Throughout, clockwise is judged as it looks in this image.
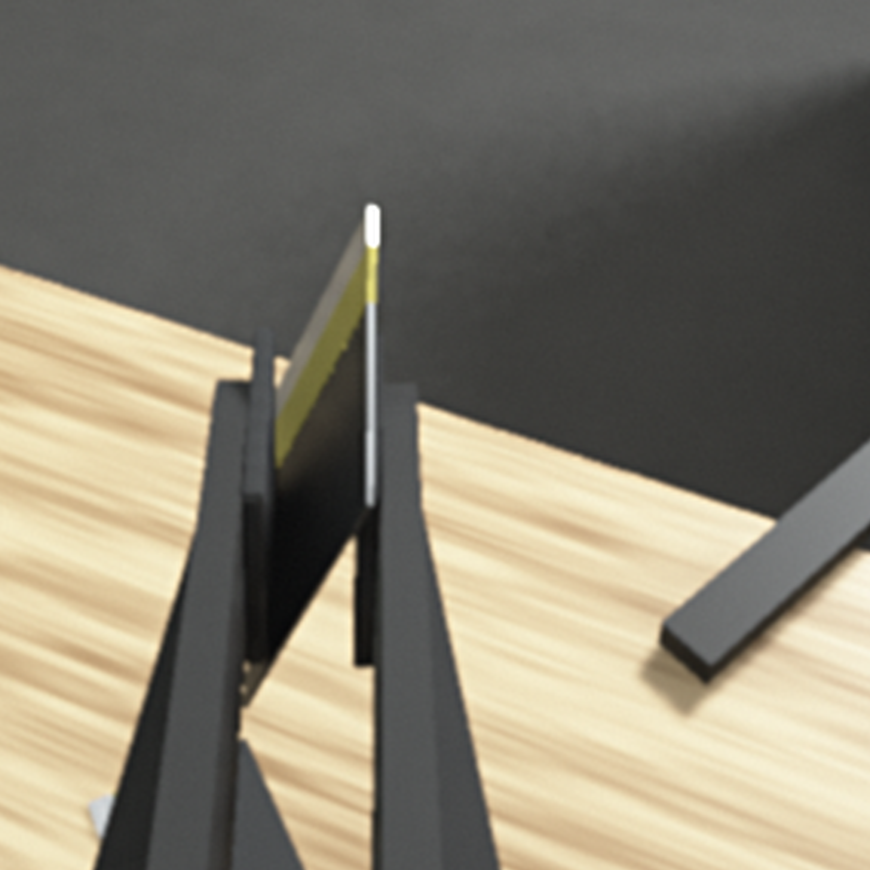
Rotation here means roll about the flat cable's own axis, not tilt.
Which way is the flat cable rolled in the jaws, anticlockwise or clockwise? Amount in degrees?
Clockwise, 18°
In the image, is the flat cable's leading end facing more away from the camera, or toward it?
Away
